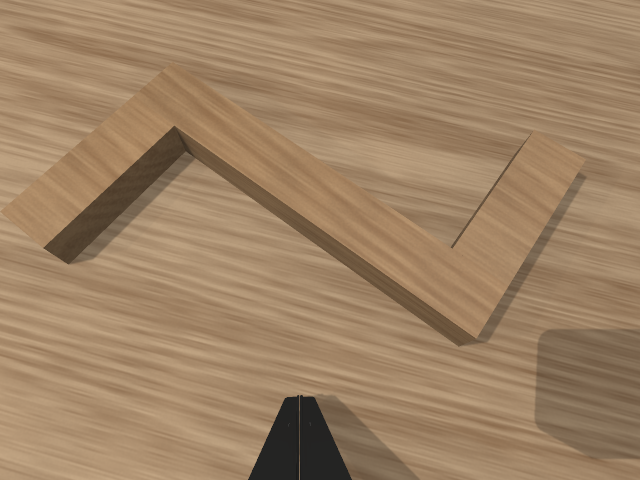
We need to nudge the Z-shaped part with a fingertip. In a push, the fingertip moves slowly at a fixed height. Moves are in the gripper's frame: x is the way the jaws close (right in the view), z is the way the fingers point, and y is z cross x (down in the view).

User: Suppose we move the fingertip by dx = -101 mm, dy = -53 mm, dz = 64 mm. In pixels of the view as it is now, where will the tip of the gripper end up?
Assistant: (11, 156)

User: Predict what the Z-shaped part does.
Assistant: It slides, and turns clockwise by about 15° (seen from above).
